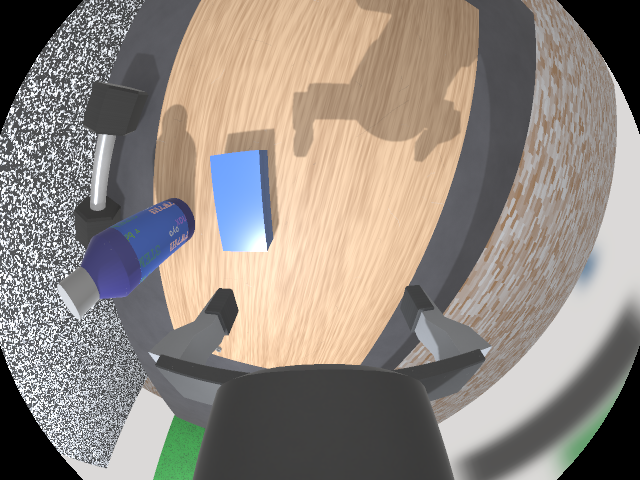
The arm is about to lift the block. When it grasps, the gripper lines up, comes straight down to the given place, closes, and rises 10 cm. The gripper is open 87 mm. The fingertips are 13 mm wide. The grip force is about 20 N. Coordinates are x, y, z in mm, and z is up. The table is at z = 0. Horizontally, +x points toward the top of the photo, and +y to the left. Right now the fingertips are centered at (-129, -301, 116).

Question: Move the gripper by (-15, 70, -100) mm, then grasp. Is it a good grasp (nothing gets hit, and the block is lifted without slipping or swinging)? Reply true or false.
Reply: true

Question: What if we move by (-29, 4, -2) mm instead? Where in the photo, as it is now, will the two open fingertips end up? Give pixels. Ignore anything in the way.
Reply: (242, 333) and (384, 331)

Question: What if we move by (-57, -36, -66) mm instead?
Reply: (310, 302) and (401, 298)

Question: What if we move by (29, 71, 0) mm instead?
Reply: (128, 249) and (257, 249)

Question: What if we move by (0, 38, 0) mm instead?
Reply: (179, 295) and (329, 302)
